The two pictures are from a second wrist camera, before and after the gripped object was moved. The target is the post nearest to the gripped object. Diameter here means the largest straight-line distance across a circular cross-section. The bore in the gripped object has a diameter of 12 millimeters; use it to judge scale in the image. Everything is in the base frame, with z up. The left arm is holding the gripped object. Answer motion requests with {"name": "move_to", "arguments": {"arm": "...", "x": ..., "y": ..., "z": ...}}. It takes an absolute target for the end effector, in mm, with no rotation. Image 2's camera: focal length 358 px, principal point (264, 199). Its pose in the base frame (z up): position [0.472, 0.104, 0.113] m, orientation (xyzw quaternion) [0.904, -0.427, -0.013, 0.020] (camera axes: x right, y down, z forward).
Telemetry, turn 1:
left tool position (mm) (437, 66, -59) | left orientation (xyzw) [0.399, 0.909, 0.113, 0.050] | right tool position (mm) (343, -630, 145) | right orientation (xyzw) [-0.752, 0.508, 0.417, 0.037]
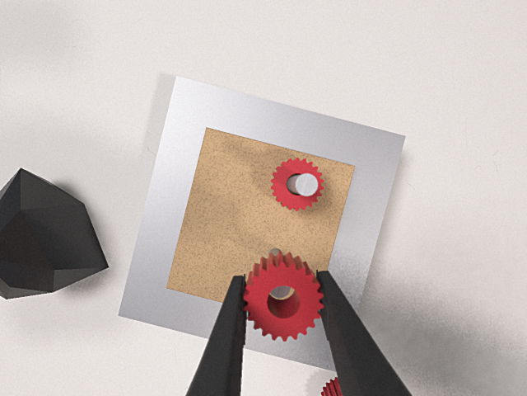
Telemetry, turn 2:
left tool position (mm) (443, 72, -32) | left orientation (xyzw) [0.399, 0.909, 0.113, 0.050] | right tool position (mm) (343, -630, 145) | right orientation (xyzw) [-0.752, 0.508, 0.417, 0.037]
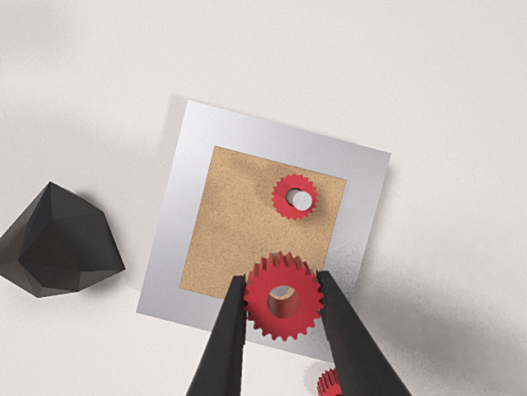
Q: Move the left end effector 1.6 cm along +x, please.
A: {"name": "move_to", "arguments": {"arm": "left", "x": 459, "y": 72, "z": -32}}
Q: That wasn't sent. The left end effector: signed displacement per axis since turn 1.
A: (6, 6, 27)
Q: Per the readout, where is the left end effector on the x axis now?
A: 443 mm
